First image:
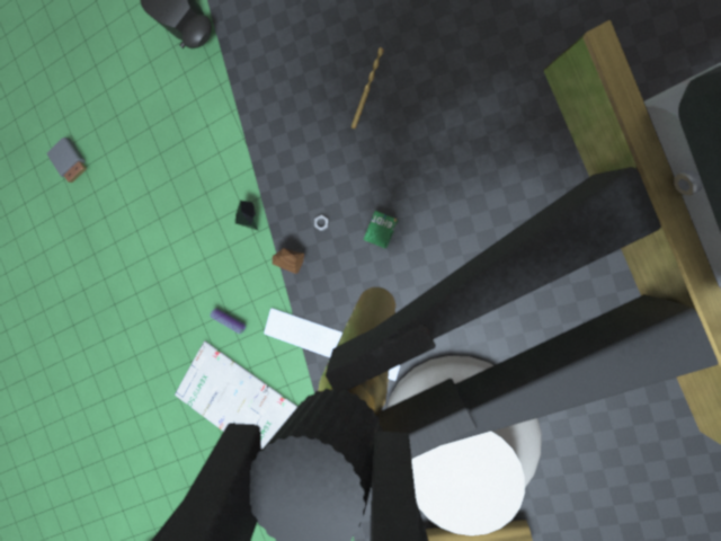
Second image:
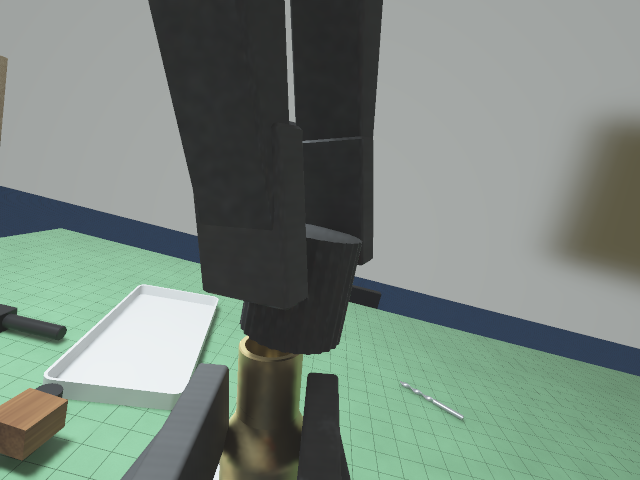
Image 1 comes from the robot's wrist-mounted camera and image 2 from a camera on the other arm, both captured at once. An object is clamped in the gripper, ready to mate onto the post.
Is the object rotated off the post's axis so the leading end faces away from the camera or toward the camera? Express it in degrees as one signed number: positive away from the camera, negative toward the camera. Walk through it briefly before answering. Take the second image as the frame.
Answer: Leading end at (290, 328)
10 mm back along its center line: (300, 279)
If it were straight, that would be at (294, 278)
The difference has a component of 0.3 px away from the camera
At about 1.59 px/mm, that's 0.3 / 1.59 = 0.2 mm
Its back end leans asin(0.2 / 10) = 1° that way, so its leading end points toward the camera
So: -1
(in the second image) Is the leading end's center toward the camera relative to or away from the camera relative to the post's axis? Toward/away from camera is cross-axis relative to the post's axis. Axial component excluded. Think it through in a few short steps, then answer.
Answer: The second image: leading end at (290, 328), post at (271, 343)
The first image: leading end at (336, 434), post at (338, 439)
Let g be the gap along the axis, d the offset away from the second image's camera, and s the offset to the right in the second image
s ≈ 3.5 mm
In the second image it looks 2.8 mm out along the axis: 0.89 g + 0.46 d - 0.01 s = 2.8
In the first image it looks -0.9 mm across the axis (right is positive): -0.67 d - 0.75 s = -0.9
Solving: g = 4.5 mm, d = -2.6 mm
So: toward
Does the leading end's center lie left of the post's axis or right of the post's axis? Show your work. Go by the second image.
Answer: Leading end at (290, 328), post at (271, 343)
Gap along the axis ≈ 4.5 mm
Pushed straight on, it lands at (289, 350)
Its miss has a component of 17.9 px right
Scale that way ≈ 5.12 px/mm
Offset = 17.9 / 5.12 = 3.5 mm
So: right
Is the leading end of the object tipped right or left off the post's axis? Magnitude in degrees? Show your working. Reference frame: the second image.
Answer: Leading end at (290, 328)
10 mm back along its center line: (300, 279)
If it were straight, that would be at (294, 278)
The difference has a component of 6.7 px right
At about 5.38 px/mm, that's 6.7 / 5.38 = 1.2 mm
Its back end leans asin(1.2 / 10) = 7° that way, so its leading end points left
So: left, 7°
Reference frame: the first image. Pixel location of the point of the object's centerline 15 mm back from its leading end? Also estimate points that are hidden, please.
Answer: (312, 479)
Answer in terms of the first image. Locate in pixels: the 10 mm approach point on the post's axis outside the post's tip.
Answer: (330, 471)
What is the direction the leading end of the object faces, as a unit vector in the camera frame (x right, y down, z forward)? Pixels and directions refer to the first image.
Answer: [0.20, -0.08, 0.98]
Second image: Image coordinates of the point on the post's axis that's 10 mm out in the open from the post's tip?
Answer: (274, 296)
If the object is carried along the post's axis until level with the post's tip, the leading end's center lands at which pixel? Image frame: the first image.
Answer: (339, 421)
